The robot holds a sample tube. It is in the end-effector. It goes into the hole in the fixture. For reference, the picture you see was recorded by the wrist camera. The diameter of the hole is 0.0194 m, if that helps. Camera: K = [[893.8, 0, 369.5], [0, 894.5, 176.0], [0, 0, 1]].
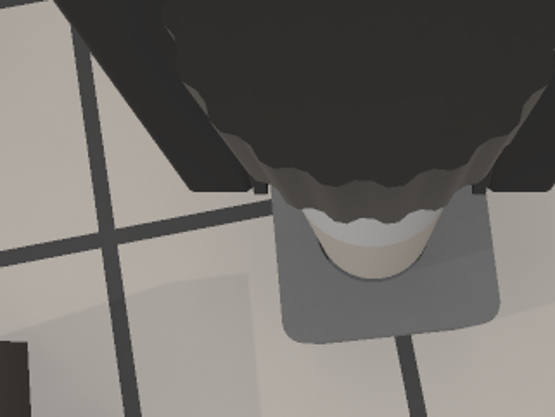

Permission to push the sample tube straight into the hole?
Yes. It's lined up and straight, so guide it straight in.
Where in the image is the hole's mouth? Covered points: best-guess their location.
x=372, y=224
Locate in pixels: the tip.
x=373, y=222
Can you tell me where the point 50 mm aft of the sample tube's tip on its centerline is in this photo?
x=371, y=162
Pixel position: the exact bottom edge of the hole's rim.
x=372, y=282
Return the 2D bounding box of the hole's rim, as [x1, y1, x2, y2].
[315, 168, 430, 282]
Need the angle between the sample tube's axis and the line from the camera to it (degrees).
8 degrees
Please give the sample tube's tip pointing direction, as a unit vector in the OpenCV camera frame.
[0.01, 0.19, 0.98]
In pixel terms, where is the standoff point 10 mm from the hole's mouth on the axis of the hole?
x=373, y=216
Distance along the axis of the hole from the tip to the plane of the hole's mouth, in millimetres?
Unclear from nearly end-on: roughly 0 to 5 mm. A side view would help.
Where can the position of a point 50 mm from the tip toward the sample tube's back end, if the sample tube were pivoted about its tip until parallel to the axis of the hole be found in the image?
x=375, y=161
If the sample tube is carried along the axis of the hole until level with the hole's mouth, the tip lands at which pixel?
x=373, y=224
